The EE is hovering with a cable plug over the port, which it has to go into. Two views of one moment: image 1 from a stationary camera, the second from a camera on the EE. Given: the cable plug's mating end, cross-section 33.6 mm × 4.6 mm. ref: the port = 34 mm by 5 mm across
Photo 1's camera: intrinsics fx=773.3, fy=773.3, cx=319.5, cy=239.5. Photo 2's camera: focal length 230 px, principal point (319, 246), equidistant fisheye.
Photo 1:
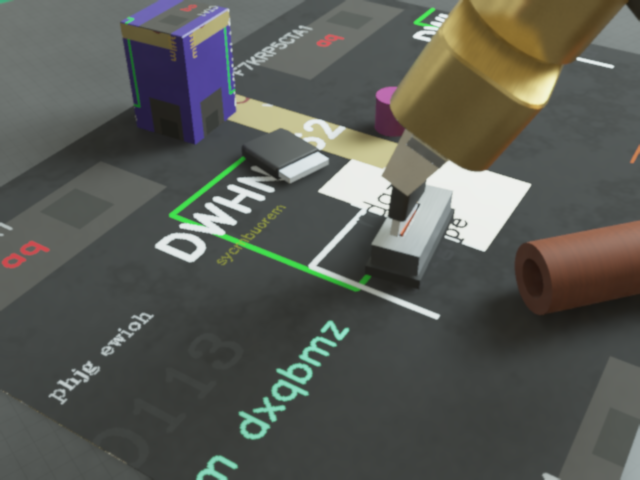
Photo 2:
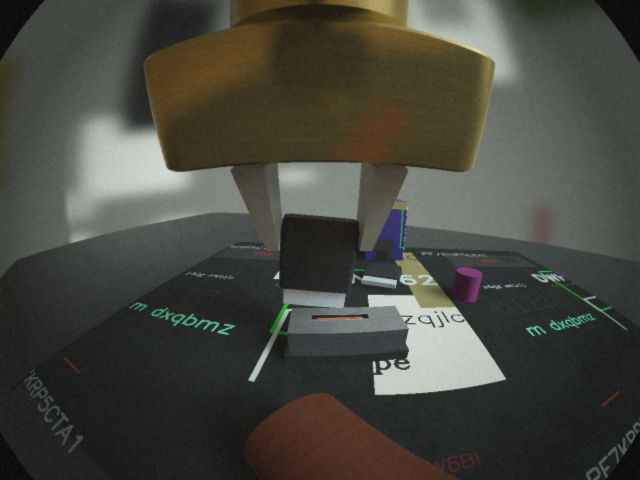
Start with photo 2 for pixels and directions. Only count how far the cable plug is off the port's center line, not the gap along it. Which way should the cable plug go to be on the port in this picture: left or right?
right

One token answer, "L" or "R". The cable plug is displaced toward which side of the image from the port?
L

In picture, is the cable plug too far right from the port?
No

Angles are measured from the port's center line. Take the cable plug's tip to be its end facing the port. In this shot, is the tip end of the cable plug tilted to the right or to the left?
It's tilted to the left.

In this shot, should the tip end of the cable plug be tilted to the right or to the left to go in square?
It should be tilted to the right.

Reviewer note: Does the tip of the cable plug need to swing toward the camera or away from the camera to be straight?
The tip needs to swing 3° toward the camera.

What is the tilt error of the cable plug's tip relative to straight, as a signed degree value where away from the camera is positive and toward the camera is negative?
+3°

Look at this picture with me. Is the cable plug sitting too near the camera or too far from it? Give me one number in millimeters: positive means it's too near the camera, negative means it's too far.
+2.6 mm
